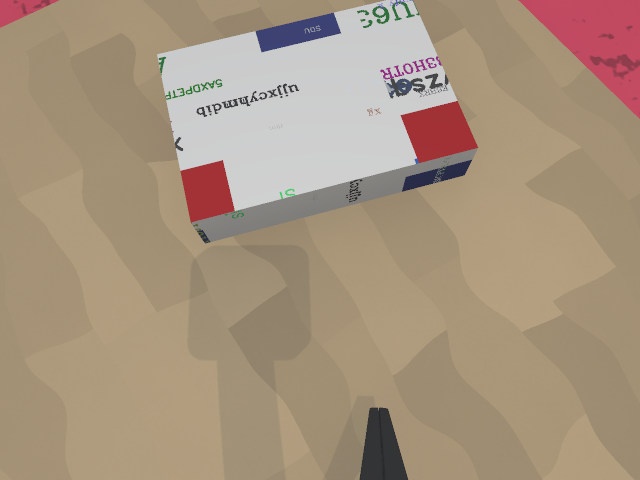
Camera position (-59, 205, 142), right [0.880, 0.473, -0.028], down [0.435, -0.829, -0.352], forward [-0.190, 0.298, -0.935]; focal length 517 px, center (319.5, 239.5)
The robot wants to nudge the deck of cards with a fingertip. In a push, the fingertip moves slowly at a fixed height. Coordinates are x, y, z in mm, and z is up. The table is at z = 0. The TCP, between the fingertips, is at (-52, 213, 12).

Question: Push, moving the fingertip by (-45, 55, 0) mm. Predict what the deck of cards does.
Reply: It slides along with almost no turn.

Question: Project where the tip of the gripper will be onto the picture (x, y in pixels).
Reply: (320, 158)

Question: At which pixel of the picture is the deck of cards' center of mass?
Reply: (311, 114)

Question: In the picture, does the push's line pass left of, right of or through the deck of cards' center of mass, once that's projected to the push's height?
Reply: Through it
